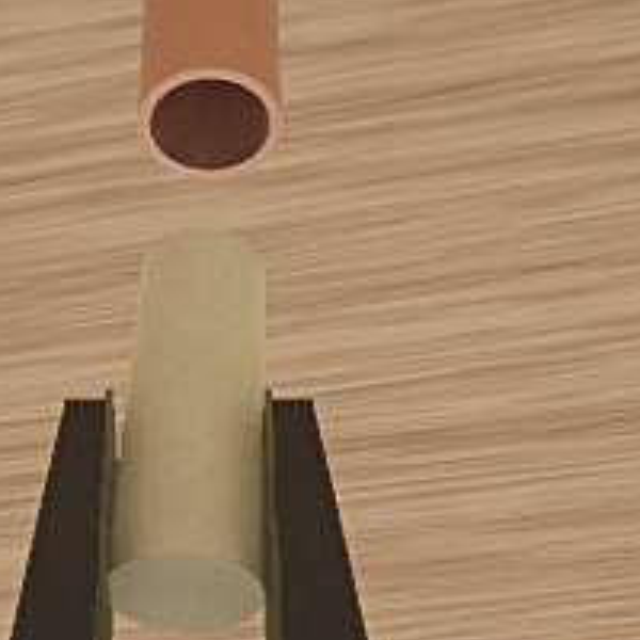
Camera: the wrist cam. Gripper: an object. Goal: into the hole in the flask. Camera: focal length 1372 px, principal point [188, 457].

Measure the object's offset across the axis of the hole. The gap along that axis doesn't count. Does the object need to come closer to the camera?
No.

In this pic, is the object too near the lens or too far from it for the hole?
Too near

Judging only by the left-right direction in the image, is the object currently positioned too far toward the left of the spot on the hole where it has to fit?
Yes

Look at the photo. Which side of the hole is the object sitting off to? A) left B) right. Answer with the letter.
A

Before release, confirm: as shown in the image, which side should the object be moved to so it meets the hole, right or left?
Right

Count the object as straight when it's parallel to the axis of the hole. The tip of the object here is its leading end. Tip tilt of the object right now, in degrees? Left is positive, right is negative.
-2°

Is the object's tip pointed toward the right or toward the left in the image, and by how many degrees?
Toward the right, 2°

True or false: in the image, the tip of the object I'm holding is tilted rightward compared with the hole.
True
